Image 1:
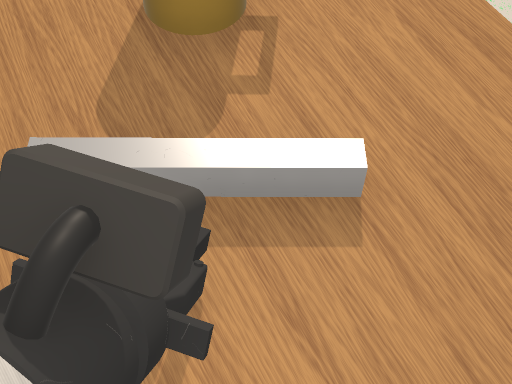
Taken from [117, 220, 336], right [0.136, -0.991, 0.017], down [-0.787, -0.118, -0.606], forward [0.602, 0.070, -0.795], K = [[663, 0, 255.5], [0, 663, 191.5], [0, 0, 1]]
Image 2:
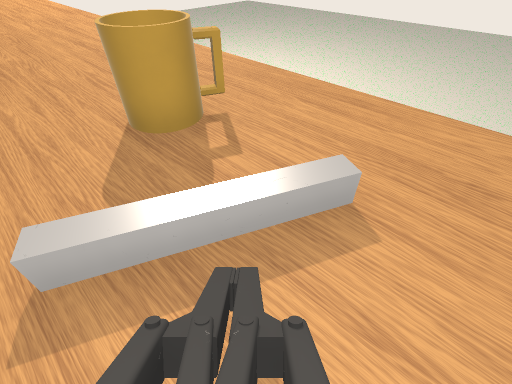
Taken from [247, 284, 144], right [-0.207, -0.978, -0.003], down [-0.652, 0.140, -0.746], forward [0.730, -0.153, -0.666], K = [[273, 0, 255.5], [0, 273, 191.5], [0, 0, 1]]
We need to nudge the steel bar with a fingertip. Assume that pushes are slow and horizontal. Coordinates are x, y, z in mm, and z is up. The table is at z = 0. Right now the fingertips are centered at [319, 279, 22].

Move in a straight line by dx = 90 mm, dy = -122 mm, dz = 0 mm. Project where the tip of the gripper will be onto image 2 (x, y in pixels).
[369, 151]

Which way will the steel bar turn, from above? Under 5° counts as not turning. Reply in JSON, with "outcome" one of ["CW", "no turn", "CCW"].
{"outcome": "CCW"}

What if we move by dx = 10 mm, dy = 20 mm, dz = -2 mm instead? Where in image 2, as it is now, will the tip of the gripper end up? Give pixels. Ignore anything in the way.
[194, 271]

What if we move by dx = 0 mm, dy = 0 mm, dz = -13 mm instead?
[237, 292]

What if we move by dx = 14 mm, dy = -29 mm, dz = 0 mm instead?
[285, 247]
